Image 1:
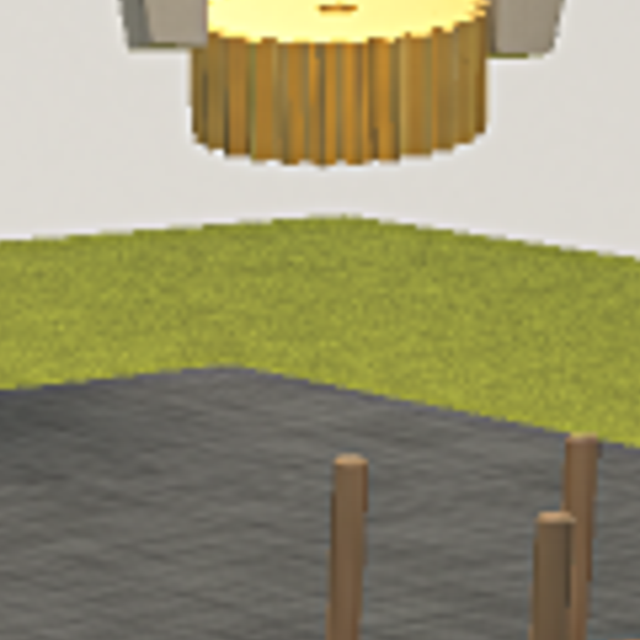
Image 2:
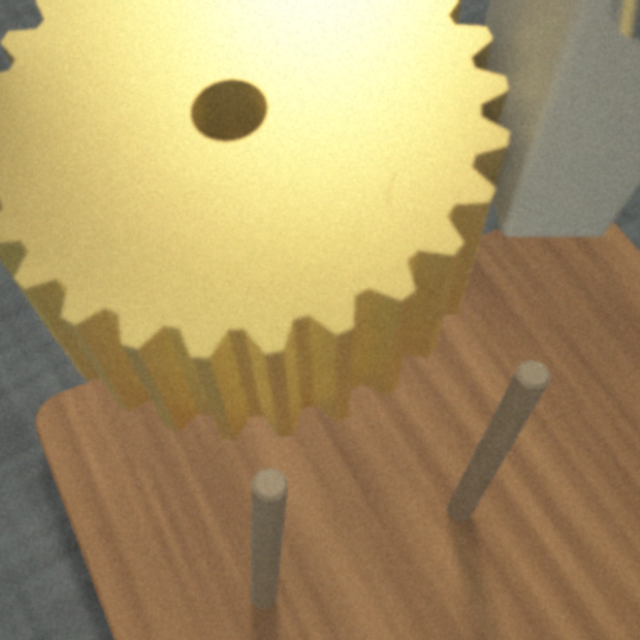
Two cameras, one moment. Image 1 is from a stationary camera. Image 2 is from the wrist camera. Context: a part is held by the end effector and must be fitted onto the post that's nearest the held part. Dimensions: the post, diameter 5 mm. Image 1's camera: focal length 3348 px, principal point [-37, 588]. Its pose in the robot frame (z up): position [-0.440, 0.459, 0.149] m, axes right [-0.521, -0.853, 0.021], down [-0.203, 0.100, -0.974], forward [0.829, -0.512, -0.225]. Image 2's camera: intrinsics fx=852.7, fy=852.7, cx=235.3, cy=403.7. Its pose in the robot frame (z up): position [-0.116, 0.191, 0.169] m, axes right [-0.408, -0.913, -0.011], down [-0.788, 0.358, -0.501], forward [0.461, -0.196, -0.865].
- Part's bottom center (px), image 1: [338, 128]
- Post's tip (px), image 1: [351, 459]
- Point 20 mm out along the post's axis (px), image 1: [358, 318]
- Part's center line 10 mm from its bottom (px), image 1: [338, 58]
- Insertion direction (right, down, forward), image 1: [-0.02, 0.97, 0.22]
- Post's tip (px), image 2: [269, 483]
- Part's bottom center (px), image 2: [249, 233]
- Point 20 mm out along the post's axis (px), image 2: [273, 411]
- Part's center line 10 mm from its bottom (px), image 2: [238, 166]
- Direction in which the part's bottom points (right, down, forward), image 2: [0.10, 0.37, 0.93]
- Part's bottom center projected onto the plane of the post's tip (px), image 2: [248, 454]
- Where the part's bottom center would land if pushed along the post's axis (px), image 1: [323, 453]
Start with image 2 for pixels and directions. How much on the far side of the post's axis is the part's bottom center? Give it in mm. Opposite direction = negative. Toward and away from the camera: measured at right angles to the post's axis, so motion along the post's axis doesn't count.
4
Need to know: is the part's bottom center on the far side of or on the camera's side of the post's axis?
Far side
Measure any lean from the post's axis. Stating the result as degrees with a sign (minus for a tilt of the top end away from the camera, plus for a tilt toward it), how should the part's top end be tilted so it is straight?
-9°
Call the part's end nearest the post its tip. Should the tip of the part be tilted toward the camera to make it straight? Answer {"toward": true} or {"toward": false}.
{"toward": true}
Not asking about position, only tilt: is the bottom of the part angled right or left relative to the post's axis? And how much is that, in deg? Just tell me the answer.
5 deg right
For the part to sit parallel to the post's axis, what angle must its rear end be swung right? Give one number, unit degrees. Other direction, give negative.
5
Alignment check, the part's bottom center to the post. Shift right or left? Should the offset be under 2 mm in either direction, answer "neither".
Right
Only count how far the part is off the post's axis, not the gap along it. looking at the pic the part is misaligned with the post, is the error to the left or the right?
to the left
